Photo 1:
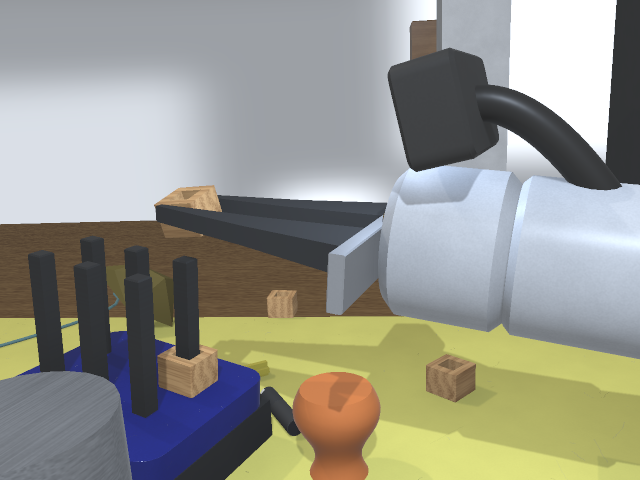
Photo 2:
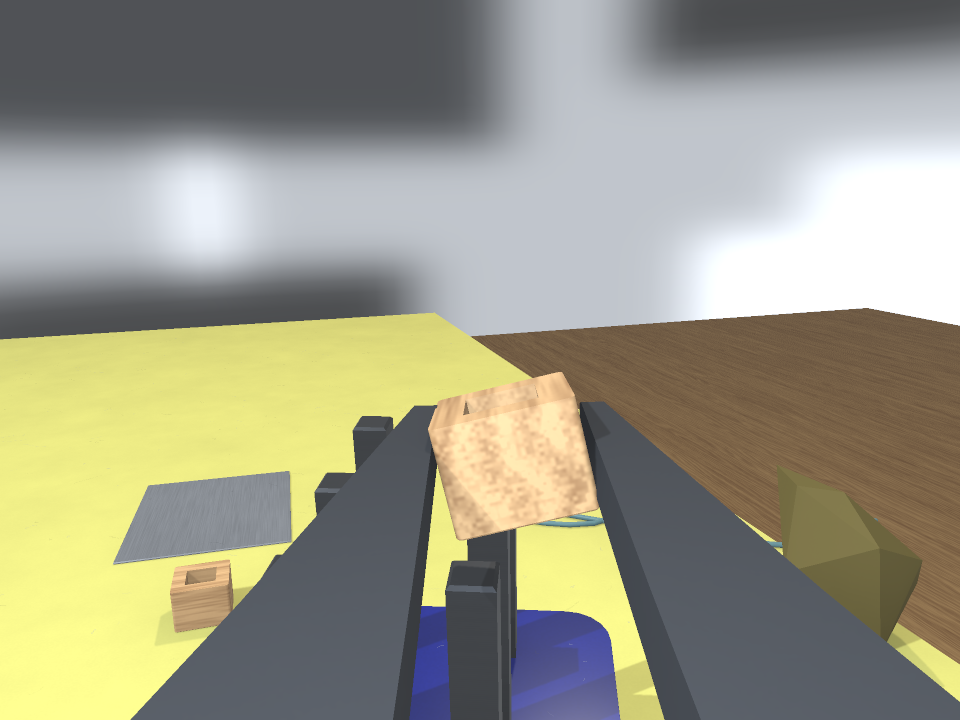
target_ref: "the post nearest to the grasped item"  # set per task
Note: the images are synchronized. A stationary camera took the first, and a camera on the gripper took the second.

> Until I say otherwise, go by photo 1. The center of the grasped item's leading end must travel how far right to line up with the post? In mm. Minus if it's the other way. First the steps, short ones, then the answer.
Leading end at (195, 227), post at (185, 258)
Gap along the axis ≈ 13.6 mm
Pushed straight on, it lands at (195, 253)
Its miss has a component of 10.8 px right
Scale that way ≈ 2.06 px/mm
Offset = 10.8 / 2.06 = 5.2 mm
Final answer: -5.2
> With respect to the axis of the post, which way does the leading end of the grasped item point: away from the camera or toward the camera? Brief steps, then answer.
Leading end at (195, 227)
10 mm back along its center line: (189, 209)
If it were straight, that would be at (194, 208)
The difference has a component of 0.4 px toward the camera
At about 0.47 px/mm, that's 0.4 / 0.47 = 0.9 mm
Its tail end leans asin(0.9 / 10) = 5° that way, so its leading end points away from the camera
Final answer: Away
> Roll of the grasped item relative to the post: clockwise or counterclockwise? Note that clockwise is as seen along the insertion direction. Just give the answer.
Counterclockwise
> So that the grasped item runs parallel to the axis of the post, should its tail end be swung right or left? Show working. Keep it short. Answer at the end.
Leading end at (195, 227)
10 mm back along its center line: (189, 209)
If it were straight, that would be at (194, 208)
The difference has a component of 5.5 px left
At about 2.08 px/mm, that's 5.5 / 2.08 = 2.6 mm
Its tail end leans asin(2.6 / 10) = 15° that way, so its leading end points right
Final answer: Right
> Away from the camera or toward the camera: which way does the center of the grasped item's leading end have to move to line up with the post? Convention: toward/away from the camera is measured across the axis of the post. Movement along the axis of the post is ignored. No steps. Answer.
Toward
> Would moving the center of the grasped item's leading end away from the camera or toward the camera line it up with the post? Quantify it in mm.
7.1 mm toward
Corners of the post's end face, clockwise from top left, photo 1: (174, 259), (184, 255), (195, 258), (186, 261)
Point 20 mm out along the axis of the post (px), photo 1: (183, 218)
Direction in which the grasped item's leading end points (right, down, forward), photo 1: [0.21, 0.89, 0.40]
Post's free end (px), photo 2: (473, 573)
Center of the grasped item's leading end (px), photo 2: (525, 501)
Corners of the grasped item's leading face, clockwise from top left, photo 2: (462, 494), (583, 466), (601, 509), (456, 542)
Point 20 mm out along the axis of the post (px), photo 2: (470, 466)
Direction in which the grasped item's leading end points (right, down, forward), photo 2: [0.24, 0.96, 0.14]
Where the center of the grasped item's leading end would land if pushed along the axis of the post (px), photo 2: (525, 572)
